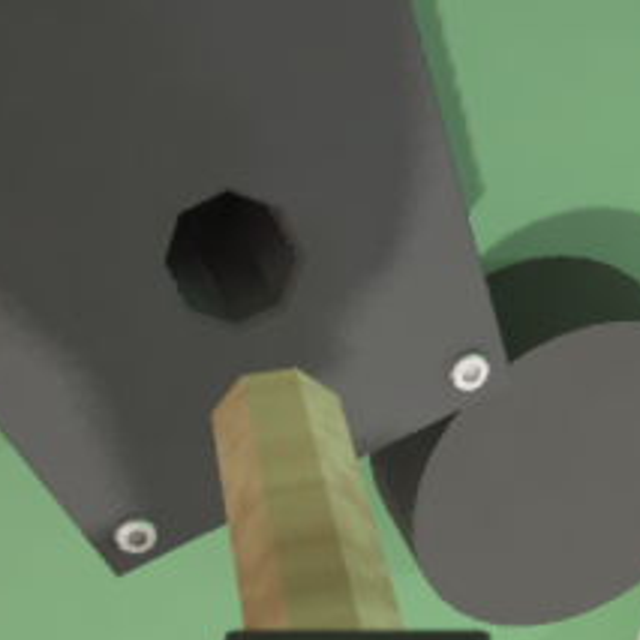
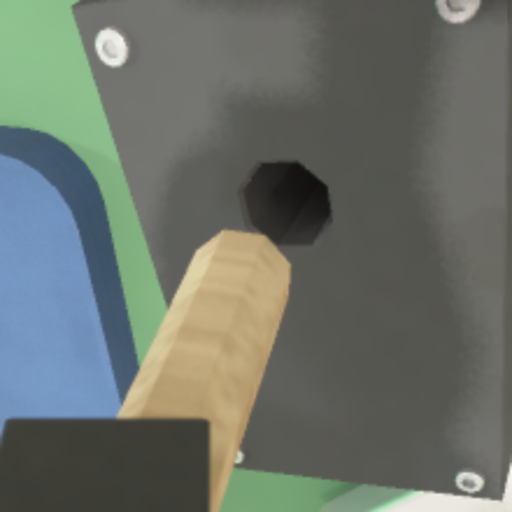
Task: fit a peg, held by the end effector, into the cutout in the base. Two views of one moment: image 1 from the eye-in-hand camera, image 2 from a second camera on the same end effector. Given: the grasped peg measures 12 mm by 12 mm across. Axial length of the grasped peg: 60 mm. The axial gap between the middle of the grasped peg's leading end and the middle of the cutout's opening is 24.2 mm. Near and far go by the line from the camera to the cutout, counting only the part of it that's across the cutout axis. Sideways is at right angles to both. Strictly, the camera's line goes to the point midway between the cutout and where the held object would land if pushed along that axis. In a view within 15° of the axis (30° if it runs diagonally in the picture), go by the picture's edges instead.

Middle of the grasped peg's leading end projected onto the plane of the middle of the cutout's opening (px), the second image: (303, 182)
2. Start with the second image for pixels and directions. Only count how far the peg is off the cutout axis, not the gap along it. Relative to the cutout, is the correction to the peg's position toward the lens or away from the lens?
Away from the lens
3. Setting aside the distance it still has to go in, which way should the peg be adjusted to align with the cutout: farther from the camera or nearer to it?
Farther
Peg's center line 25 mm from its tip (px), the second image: (191, 403)
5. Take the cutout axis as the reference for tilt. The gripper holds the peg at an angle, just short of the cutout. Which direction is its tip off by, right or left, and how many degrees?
Left, 7.0 degrees
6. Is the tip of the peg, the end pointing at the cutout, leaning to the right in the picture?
No
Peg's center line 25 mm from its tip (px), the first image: (317, 601)
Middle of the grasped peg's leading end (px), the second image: (243, 273)
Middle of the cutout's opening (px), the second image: (286, 207)
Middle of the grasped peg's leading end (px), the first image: (278, 425)
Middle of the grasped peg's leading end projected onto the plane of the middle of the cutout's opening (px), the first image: (220, 308)
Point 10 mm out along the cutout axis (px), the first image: (257, 306)
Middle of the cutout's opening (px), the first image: (233, 263)
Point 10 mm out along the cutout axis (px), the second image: (262, 242)
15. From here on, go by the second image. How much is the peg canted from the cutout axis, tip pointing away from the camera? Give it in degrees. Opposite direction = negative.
4.8
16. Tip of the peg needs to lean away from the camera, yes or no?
No
